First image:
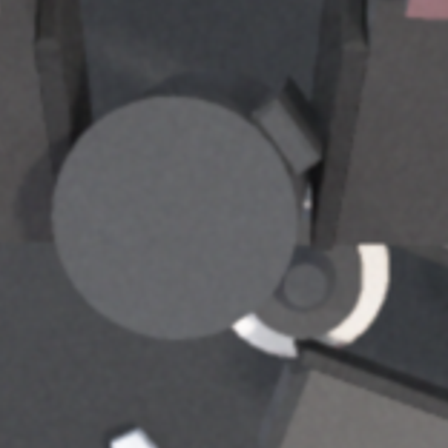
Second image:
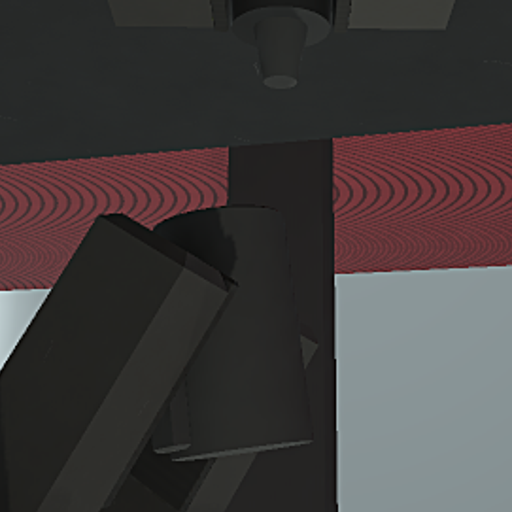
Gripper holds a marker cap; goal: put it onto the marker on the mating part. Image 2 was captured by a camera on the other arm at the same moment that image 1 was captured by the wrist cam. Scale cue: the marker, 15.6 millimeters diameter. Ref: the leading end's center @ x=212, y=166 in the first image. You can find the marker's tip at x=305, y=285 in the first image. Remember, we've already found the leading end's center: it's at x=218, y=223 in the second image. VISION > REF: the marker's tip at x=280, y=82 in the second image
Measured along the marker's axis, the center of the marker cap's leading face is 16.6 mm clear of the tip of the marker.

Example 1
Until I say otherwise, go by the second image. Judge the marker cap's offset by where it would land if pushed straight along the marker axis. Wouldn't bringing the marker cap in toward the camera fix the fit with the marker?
Yes
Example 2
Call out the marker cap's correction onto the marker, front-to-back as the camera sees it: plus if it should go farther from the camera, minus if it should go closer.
-14.1 mm
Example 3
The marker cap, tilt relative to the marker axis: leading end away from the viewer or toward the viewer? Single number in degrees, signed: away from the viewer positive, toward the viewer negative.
-1
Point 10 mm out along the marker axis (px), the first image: x=308, y=294
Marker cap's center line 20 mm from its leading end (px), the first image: x=189, y=197
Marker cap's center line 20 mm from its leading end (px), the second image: x=233, y=363
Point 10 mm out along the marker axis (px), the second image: x=279, y=150
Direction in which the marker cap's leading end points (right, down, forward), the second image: [-0.13, -0.93, 0.35]
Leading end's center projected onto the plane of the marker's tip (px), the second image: x=221, y=117
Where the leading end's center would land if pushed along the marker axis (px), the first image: x=216, y=164
